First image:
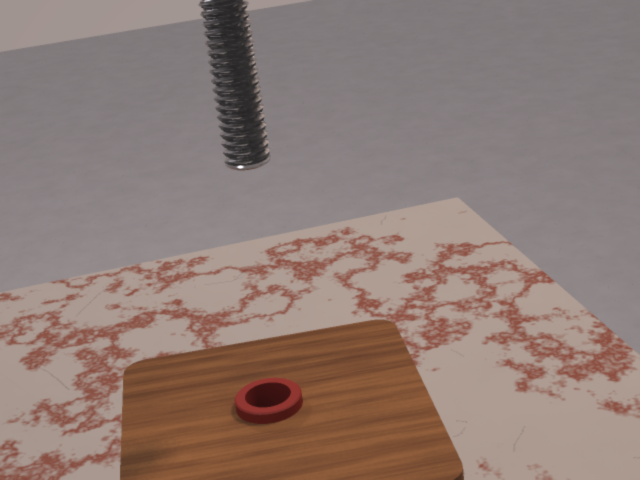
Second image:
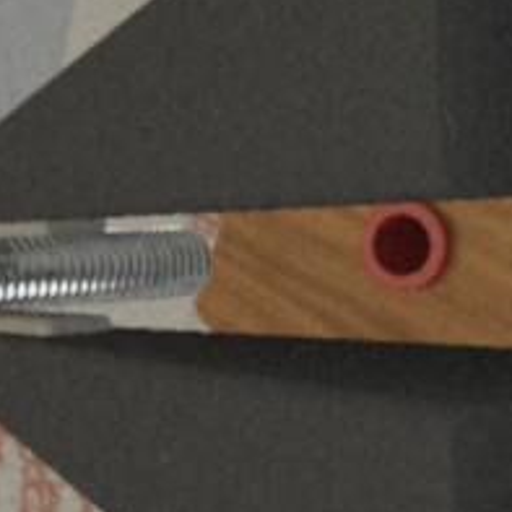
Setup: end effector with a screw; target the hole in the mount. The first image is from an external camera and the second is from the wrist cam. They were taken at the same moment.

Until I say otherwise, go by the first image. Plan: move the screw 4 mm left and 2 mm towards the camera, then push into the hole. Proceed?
Yes. It's already straight, so go ahead.
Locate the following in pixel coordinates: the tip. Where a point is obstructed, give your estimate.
x=248, y=162
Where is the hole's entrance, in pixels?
x=267, y=394
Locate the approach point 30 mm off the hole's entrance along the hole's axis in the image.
x=252, y=297
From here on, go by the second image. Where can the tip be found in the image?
x=185, y=262
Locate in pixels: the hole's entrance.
x=401, y=245
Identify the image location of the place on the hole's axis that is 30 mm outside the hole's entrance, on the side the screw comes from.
x=322, y=252
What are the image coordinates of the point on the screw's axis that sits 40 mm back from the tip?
x=27, y=271
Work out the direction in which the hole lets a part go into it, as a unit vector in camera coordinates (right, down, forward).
[0.71, -0.06, 0.70]
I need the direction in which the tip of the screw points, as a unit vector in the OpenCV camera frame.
[0.70, -0.04, 0.72]
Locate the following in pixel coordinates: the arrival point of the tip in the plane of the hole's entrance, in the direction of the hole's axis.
x=380, y=245
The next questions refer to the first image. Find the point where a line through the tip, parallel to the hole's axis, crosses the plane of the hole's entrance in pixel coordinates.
x=281, y=388
